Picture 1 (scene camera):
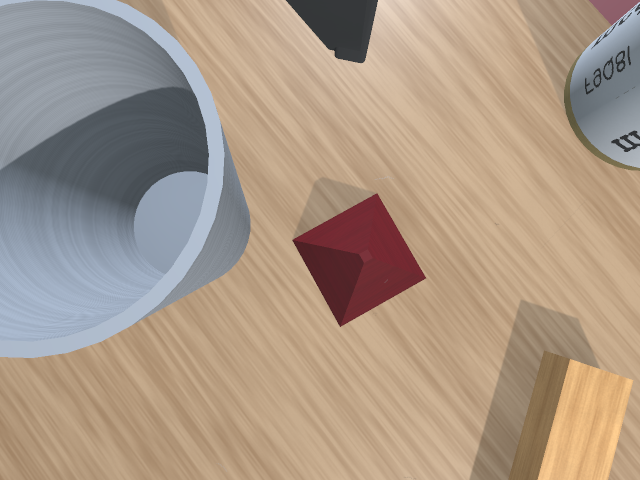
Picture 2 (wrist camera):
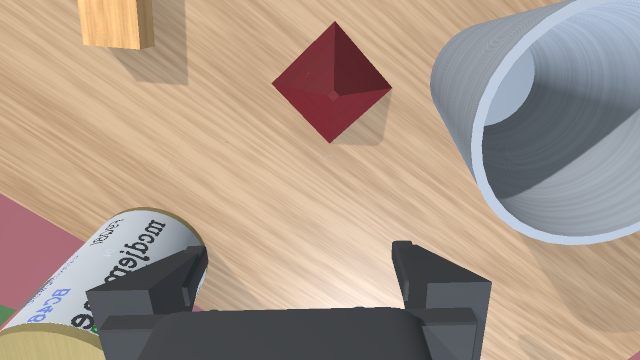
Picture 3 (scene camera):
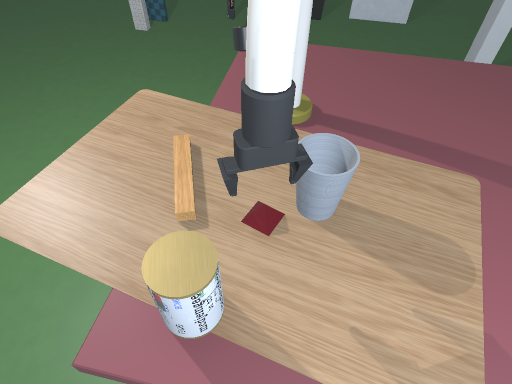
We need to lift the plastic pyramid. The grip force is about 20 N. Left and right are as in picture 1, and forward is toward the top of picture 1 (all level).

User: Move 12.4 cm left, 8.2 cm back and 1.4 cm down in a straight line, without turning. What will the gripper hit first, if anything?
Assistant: The cup
